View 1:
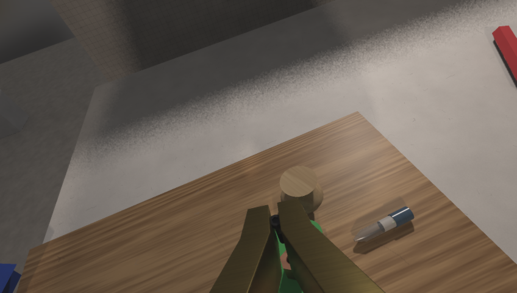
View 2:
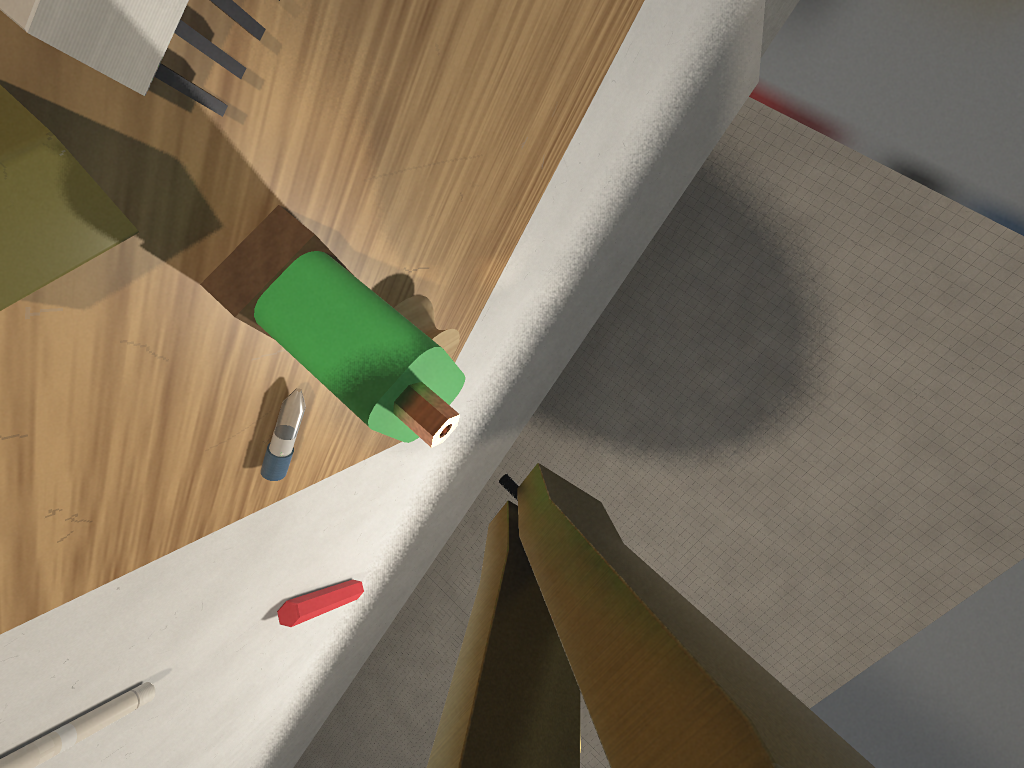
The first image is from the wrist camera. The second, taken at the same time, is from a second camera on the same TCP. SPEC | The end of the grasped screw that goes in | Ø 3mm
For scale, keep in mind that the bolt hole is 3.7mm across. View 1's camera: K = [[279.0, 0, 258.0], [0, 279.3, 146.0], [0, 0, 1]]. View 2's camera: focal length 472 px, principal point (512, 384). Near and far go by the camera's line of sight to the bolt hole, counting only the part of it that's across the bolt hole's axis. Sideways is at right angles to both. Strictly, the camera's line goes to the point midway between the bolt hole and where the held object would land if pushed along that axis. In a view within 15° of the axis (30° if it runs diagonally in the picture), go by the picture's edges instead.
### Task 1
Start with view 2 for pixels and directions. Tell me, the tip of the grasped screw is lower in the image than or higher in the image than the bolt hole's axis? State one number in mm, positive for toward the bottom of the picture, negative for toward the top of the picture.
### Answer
-0.5
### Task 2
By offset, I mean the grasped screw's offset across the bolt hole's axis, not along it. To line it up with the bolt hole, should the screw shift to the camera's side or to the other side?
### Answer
the camera's side
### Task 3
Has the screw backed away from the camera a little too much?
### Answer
Yes
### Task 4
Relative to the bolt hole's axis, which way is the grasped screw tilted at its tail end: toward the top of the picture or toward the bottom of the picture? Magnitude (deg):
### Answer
Down, 4°
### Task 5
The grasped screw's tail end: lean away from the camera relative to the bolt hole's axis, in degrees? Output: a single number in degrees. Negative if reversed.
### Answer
-5
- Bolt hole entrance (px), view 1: (290, 259)
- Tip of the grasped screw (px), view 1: (283, 240)
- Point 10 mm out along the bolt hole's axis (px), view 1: (287, 250)
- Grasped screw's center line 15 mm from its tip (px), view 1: (277, 226)
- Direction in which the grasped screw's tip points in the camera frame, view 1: [0.20, 0.60, 0.77]
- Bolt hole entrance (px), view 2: (445, 431)
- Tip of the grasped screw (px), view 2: (502, 477)
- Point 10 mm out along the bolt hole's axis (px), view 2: (476, 457)
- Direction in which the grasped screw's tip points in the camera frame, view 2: [-0.70, -0.63, 0.35]
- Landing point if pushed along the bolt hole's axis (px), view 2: (448, 430)
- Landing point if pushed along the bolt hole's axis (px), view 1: (289, 257)
